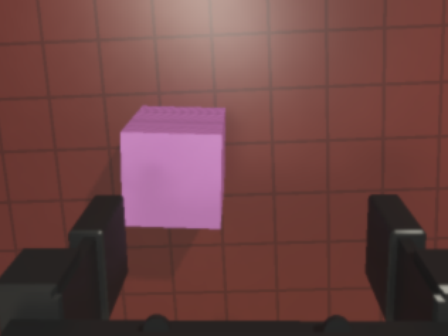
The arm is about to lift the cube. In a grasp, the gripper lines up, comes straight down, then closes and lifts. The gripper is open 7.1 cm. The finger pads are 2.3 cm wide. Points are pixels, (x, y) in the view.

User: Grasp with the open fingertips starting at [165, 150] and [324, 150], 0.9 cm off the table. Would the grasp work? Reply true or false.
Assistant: false
